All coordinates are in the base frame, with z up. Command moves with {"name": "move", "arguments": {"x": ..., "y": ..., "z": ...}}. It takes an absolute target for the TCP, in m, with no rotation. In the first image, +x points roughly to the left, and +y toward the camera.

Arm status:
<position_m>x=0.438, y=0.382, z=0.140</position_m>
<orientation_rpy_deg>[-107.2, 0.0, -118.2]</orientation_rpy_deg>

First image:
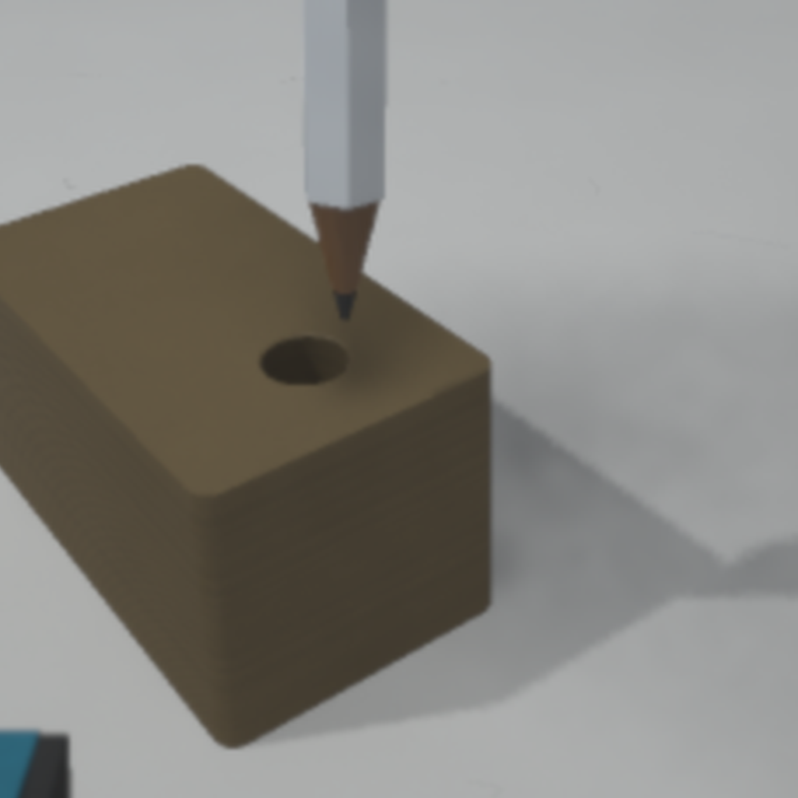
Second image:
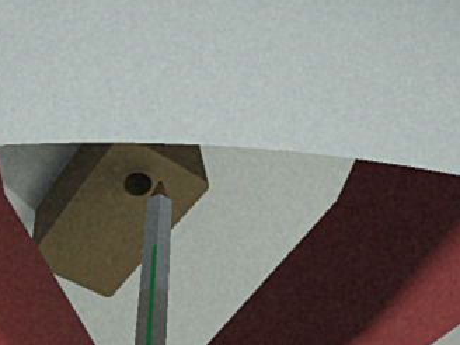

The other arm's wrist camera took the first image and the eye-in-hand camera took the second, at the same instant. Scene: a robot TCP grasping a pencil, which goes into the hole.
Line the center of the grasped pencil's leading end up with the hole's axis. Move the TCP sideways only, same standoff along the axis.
{"name": "move", "arguments": {"x": 0.442, "y": 0.372, "z": 0.140}}
